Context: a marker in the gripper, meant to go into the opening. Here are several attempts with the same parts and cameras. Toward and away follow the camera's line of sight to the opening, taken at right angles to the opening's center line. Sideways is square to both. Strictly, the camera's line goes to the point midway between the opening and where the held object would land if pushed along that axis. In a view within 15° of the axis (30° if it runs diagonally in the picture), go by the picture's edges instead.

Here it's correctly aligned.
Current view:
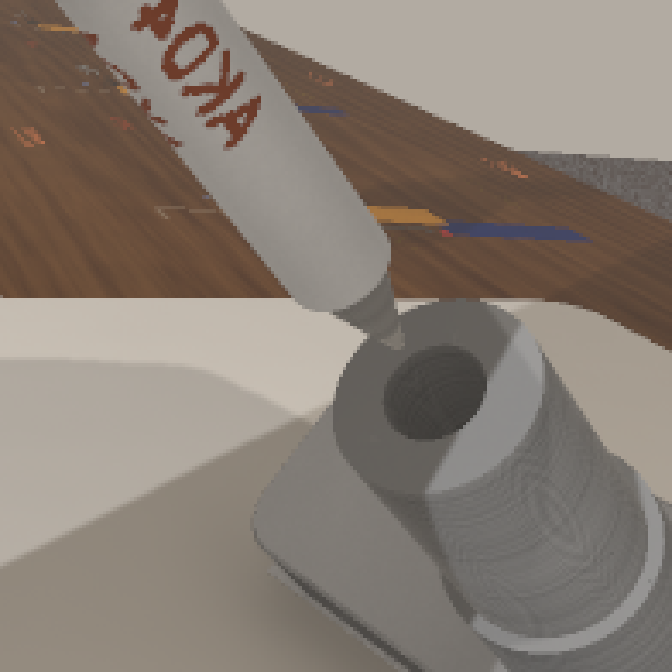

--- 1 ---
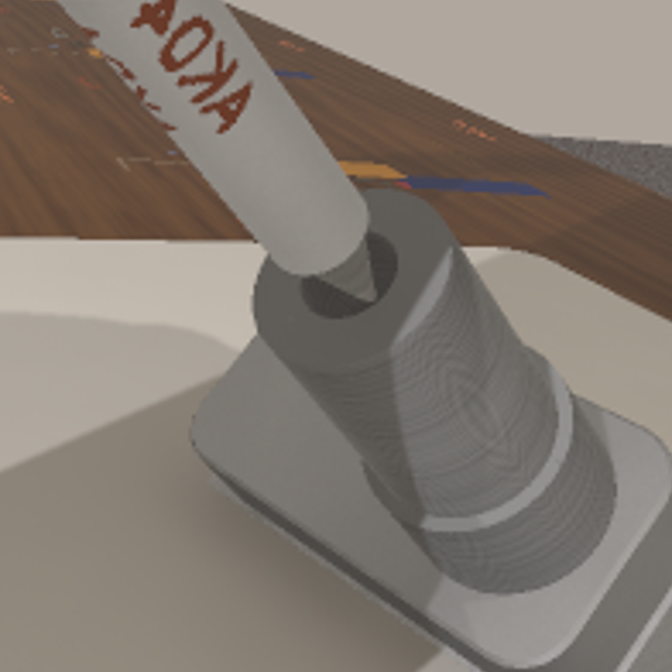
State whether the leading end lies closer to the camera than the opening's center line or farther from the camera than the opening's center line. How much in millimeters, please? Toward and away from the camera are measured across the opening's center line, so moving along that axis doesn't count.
5.6 mm closer
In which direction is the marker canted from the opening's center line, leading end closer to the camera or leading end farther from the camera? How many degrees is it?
6° farther

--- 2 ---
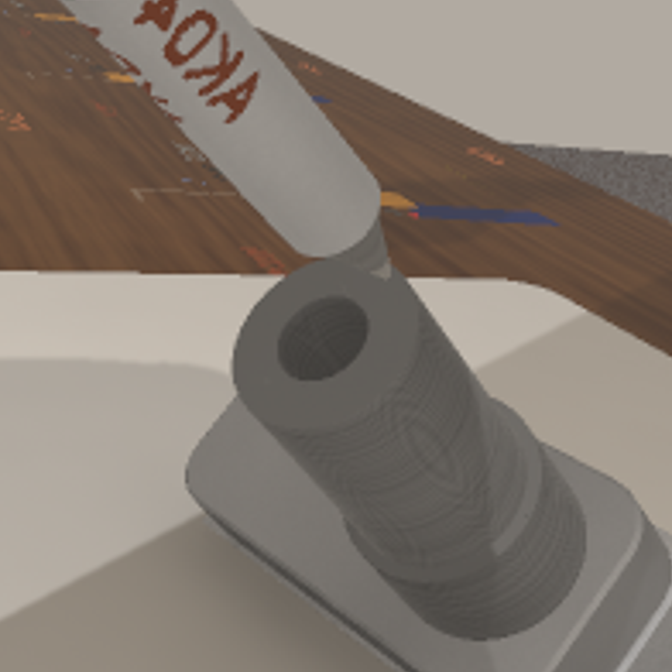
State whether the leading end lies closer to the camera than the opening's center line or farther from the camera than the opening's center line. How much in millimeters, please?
8.1 mm closer
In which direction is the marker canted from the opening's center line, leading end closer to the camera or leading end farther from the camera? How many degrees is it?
8° farther

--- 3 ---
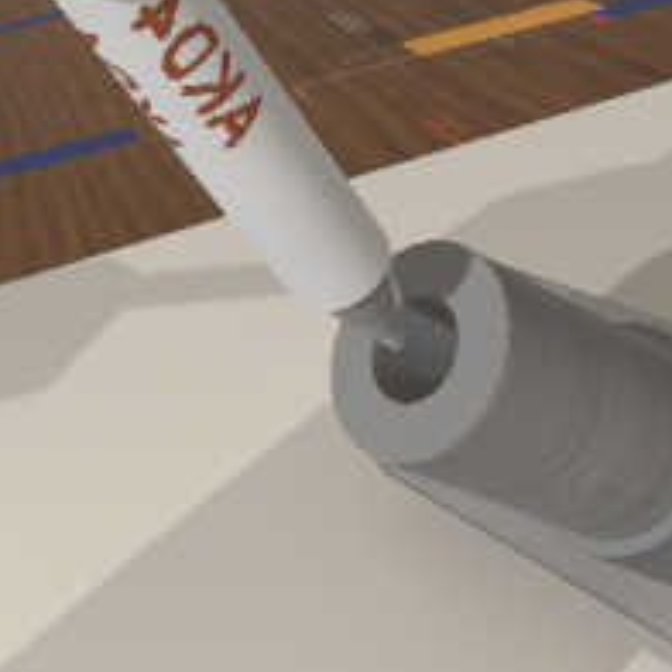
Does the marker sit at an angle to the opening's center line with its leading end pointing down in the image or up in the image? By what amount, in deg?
20° down
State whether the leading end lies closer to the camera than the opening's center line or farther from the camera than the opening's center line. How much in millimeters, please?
0.2 mm farther
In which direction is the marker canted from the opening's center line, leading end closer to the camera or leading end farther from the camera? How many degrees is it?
8° farther
